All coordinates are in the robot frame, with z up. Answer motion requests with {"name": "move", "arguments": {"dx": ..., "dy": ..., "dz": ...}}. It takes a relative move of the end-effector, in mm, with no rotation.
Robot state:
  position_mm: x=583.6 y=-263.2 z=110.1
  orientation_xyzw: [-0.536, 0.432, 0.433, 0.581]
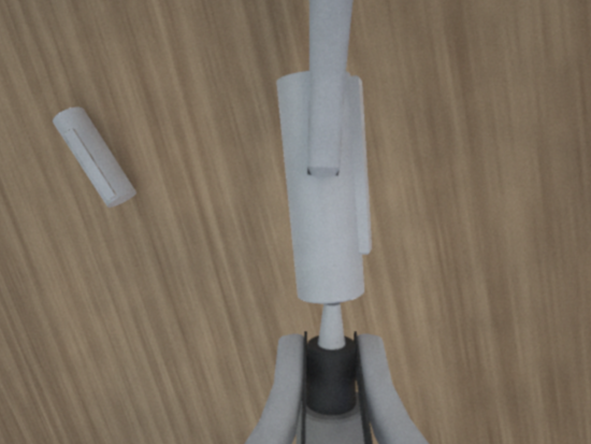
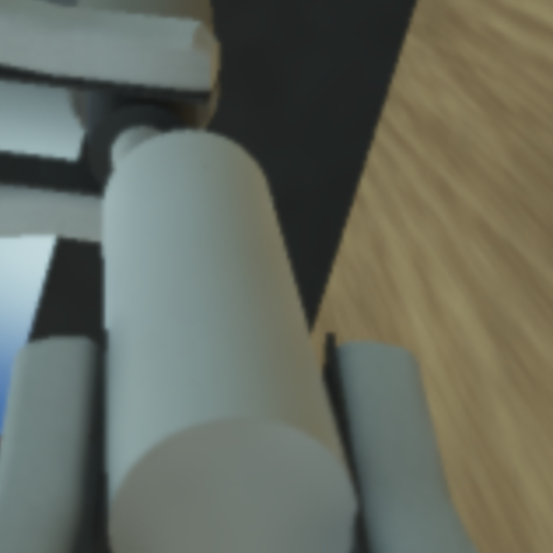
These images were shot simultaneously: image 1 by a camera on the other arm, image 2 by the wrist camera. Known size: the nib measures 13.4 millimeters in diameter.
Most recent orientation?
[-0.536, 0.432, 0.433, 0.581]

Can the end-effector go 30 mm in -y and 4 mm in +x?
{"name": "move", "arguments": {"dx": 4.0, "dy": -30.0, "dz": 0.0}}
